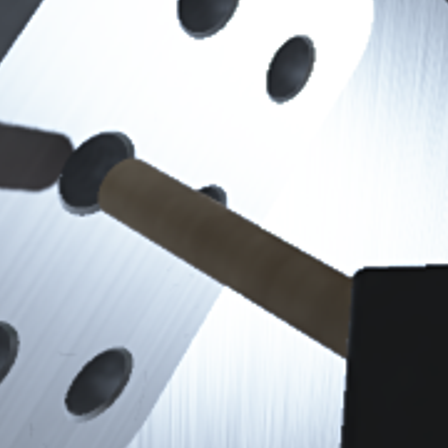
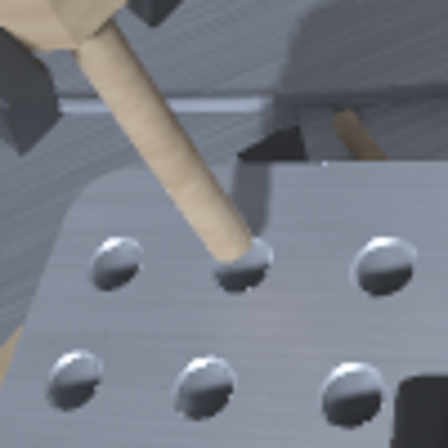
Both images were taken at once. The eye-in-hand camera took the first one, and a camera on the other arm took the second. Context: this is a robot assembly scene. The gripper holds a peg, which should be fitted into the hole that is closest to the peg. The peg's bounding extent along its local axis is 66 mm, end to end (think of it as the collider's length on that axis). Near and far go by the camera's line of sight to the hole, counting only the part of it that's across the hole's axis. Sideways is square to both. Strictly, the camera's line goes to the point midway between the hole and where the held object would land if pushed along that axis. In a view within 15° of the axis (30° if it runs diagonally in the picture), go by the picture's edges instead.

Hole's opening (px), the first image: [98, 173]
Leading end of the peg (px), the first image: [124, 186]
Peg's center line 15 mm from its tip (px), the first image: [251, 260]
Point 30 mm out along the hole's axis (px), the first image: [360, 329]
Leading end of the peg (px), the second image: [231, 242]
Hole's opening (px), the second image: [241, 265]
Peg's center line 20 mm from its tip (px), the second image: [161, 140]
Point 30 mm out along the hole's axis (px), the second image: [132, 110]
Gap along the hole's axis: 3.9 mm
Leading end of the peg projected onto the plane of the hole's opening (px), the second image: [244, 260]
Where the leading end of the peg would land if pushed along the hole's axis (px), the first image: [94, 168]
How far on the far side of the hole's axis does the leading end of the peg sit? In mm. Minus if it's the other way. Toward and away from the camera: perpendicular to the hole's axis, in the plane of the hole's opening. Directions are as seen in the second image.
0.3
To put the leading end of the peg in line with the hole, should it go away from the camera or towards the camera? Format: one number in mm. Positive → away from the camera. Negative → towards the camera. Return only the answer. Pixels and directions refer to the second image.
-0.3
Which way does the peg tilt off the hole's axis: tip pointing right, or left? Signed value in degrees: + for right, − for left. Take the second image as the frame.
0
